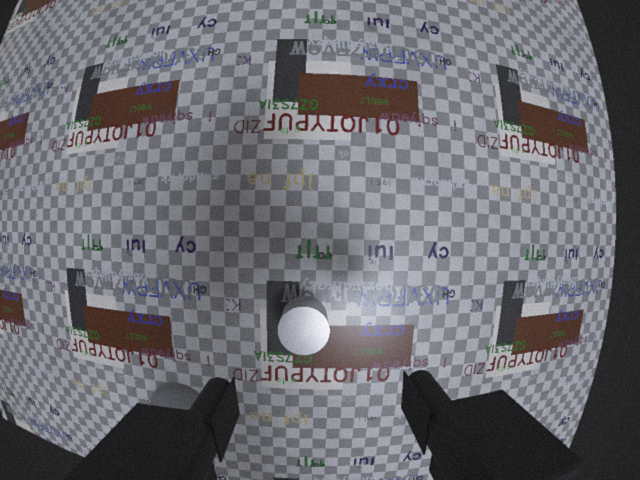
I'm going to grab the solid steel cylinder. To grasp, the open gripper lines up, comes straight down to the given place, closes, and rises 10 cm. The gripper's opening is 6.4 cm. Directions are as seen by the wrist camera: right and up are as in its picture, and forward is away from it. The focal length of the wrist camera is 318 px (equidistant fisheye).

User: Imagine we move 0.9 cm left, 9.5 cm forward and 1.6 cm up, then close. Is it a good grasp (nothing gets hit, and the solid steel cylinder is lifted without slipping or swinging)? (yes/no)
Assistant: yes

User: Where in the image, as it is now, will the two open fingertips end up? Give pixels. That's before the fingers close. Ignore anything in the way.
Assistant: (258, 307) and (354, 304)
